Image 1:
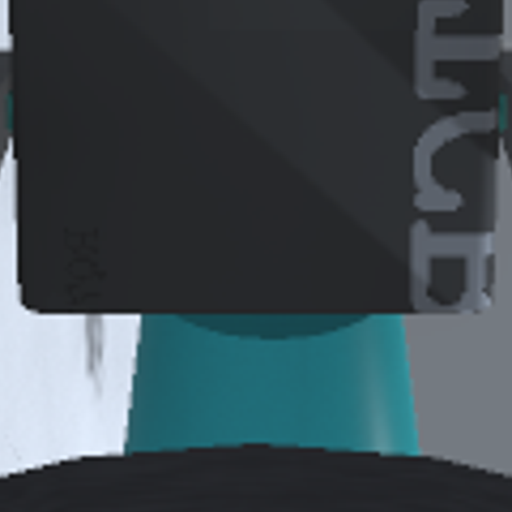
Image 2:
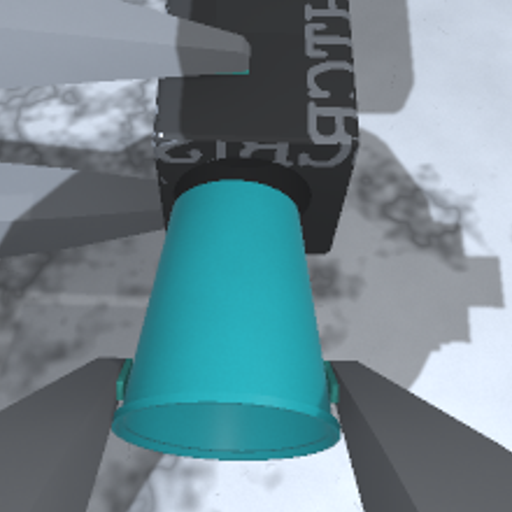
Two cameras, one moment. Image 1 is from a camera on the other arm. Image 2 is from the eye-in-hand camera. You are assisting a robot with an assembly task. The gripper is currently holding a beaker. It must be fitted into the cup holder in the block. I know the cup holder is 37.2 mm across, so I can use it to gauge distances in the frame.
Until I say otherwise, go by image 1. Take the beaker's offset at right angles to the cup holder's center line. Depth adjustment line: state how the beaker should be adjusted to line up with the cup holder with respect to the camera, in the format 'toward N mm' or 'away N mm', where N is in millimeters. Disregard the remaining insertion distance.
away 1.7 mm
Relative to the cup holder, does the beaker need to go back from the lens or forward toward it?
Back from the lens, 1.7 mm.
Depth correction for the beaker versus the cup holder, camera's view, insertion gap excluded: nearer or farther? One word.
farther
